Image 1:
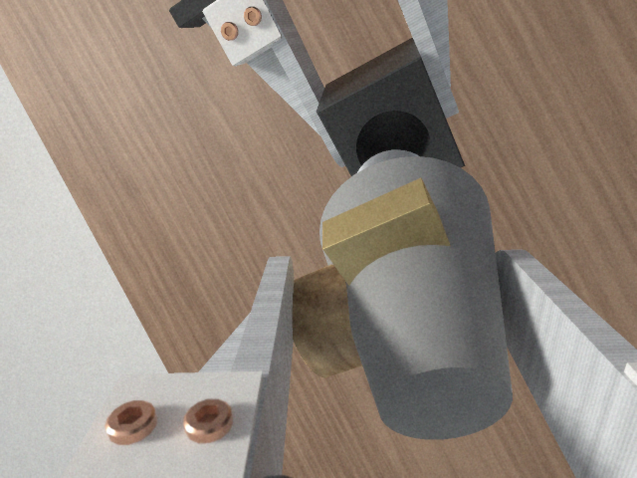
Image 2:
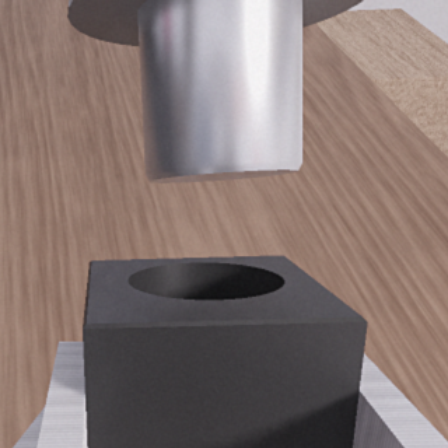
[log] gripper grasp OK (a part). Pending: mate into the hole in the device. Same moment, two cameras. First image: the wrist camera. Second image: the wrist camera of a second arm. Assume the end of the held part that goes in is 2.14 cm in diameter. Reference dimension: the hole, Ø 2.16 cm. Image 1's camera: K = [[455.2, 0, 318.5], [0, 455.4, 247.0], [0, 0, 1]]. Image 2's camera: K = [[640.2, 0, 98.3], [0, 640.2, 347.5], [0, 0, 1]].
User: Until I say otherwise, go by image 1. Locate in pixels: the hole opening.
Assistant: x=393, y=147
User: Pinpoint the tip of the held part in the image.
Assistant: x=392, y=183
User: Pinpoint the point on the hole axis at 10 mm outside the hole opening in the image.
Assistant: x=394, y=160
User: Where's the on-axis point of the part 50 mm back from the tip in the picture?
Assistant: x=424, y=322
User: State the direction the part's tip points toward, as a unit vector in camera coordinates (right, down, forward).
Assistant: [0.00, -0.64, 0.77]
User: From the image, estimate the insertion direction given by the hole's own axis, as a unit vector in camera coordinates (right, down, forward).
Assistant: [0.10, -0.54, 0.83]
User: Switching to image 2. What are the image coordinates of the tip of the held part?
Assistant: x=222, y=176
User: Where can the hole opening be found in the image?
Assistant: x=204, y=279
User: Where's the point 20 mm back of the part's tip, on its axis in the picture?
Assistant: x=218, y=22
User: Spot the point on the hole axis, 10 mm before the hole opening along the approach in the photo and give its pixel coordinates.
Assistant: x=207, y=206
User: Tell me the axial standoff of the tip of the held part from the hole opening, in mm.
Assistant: 13.4 mm
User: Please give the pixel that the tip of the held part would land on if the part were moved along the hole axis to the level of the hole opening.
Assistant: x=218, y=271
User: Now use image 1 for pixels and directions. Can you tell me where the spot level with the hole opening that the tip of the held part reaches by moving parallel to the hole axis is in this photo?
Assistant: x=390, y=164
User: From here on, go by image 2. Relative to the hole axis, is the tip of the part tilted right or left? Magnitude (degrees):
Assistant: right, 3°
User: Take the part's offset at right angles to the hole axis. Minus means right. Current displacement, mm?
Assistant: -1.9 mm
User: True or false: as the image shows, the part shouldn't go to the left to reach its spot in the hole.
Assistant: False
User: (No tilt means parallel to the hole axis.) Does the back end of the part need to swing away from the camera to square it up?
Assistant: No
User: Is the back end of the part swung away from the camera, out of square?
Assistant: Yes
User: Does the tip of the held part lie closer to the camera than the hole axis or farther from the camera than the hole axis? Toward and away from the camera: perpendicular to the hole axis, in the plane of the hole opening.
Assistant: farther
